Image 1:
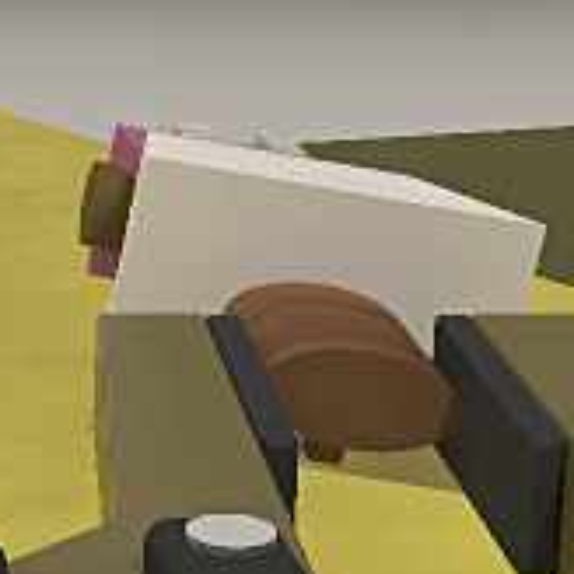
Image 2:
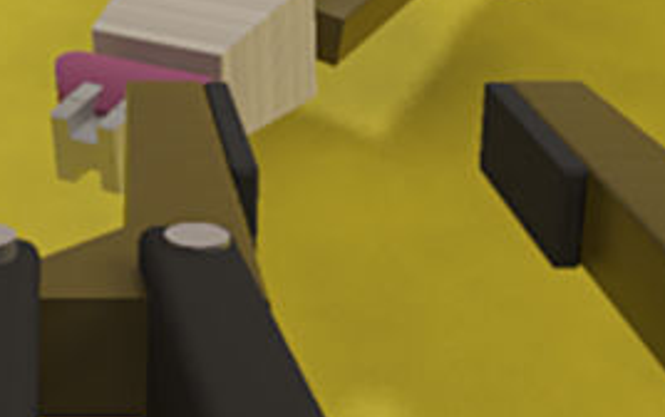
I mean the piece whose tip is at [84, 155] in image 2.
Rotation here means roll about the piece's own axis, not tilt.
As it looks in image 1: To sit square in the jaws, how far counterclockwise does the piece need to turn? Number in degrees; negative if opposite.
+10

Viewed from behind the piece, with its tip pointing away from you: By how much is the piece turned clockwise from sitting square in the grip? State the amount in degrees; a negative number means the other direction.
+10

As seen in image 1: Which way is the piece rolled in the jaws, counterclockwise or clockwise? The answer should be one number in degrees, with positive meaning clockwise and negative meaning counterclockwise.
+10
